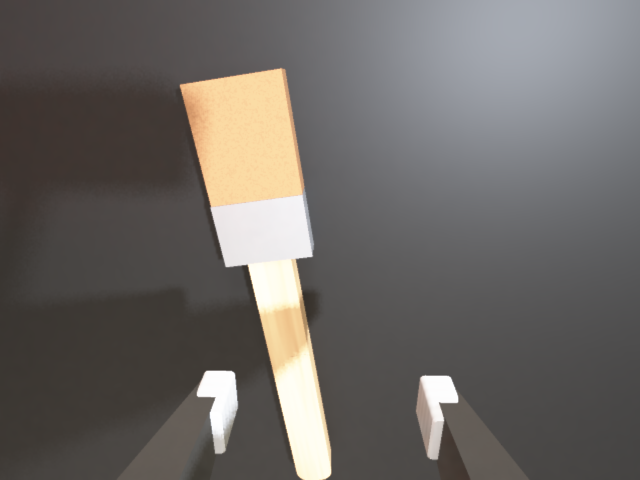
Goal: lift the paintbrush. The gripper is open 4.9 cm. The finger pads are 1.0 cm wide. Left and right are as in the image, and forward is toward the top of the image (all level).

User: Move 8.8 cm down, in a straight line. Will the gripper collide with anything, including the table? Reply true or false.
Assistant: true

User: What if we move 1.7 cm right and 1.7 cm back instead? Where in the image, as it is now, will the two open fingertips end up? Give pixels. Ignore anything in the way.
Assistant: (300, 436) and (472, 441)

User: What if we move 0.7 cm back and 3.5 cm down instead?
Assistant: (259, 334) and (396, 337)

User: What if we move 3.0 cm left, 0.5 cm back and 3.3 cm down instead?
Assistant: (173, 332) and (311, 335)
